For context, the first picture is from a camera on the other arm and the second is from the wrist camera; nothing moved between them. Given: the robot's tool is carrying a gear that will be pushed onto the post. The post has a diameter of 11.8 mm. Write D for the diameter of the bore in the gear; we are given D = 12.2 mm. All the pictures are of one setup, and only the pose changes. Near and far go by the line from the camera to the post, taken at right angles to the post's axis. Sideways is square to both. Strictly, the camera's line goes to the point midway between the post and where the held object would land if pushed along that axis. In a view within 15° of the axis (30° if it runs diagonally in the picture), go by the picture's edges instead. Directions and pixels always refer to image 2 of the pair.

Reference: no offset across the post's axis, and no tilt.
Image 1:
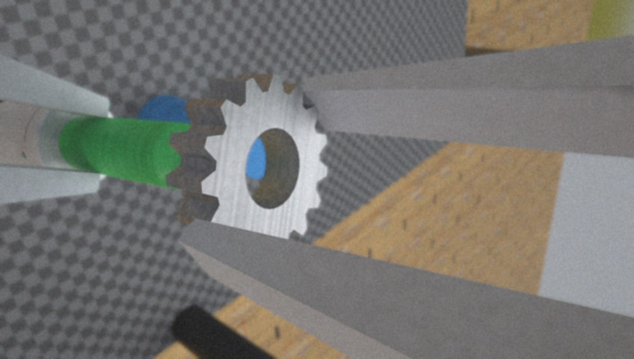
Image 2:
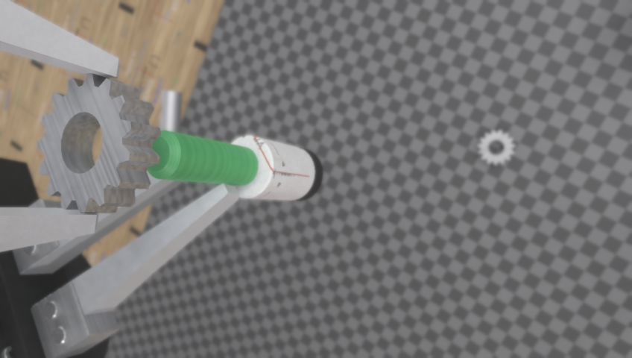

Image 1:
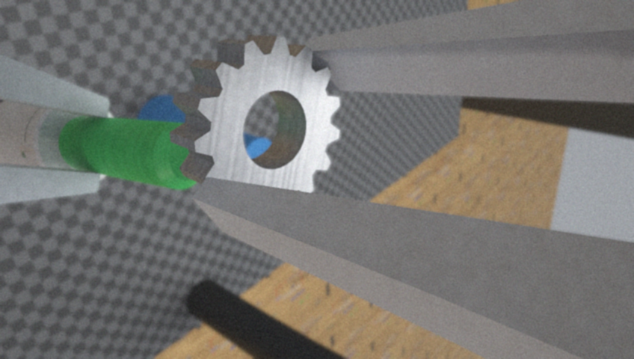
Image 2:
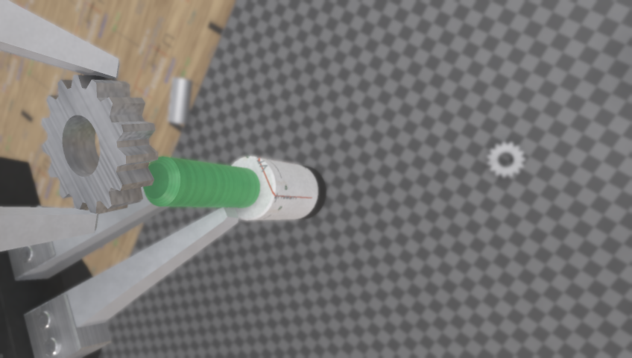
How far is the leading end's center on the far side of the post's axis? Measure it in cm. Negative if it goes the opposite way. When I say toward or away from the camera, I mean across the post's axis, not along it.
0.2
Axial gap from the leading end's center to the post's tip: 1.1 cm

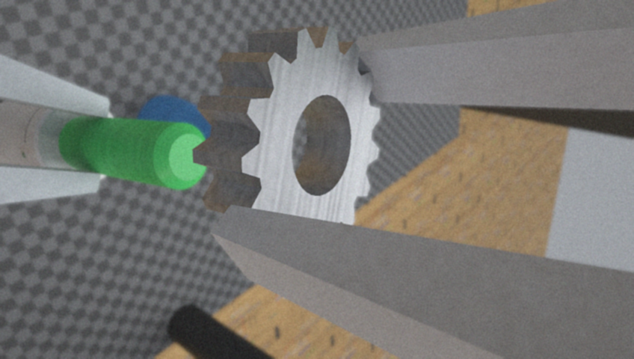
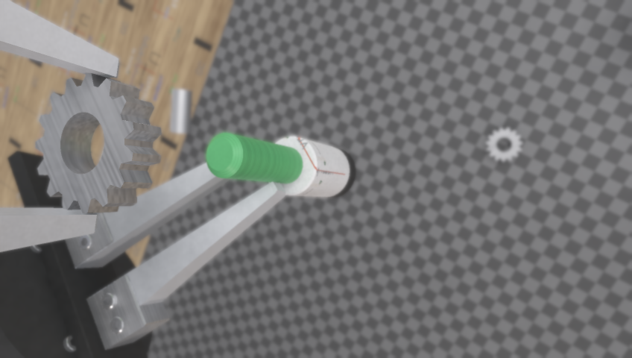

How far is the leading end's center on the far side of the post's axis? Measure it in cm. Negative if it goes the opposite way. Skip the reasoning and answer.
0.8
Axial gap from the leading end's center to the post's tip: 2.6 cm

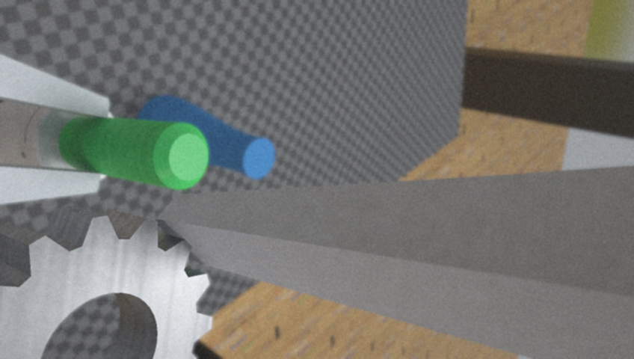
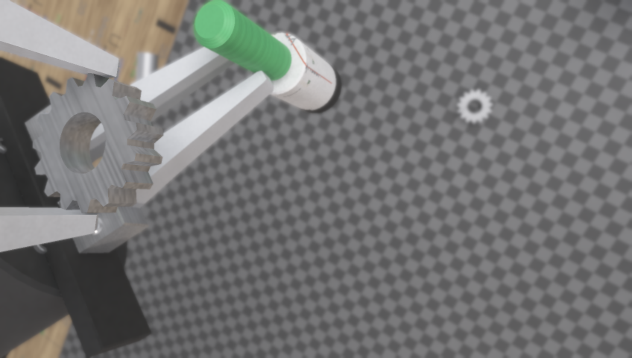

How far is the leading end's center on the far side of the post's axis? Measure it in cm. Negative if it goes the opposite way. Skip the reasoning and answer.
0.0
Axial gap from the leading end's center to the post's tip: 1.7 cm
